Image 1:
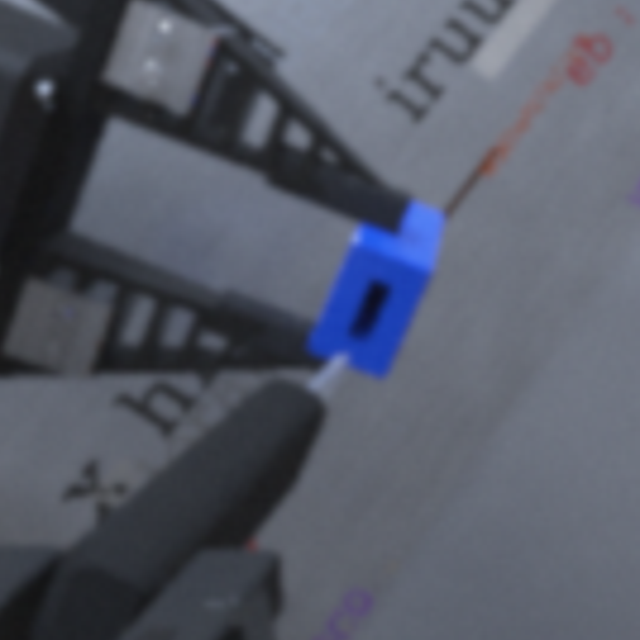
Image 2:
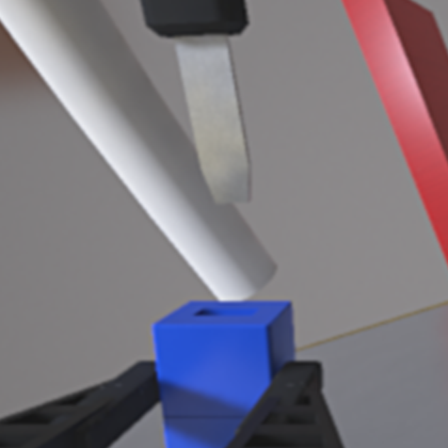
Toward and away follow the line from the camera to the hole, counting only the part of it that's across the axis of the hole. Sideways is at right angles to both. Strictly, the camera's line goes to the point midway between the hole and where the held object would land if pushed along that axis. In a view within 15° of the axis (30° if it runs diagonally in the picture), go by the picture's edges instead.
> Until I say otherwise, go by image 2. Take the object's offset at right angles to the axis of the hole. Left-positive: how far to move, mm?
3.2 mm
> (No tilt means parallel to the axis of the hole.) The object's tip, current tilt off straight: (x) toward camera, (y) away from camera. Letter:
y
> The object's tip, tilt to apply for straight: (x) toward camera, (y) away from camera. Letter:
x
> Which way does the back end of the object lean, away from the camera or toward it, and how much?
Toward the camera, 7 degrees.
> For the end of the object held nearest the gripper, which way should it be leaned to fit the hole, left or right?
right
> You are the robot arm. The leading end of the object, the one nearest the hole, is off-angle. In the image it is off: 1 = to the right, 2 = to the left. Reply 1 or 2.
1
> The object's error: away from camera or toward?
Toward the camera.
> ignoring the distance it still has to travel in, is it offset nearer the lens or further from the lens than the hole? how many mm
nearer the lens, 2.5 mm
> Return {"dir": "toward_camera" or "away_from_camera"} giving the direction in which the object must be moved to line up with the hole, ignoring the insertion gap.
{"dir": "away_from_camera"}
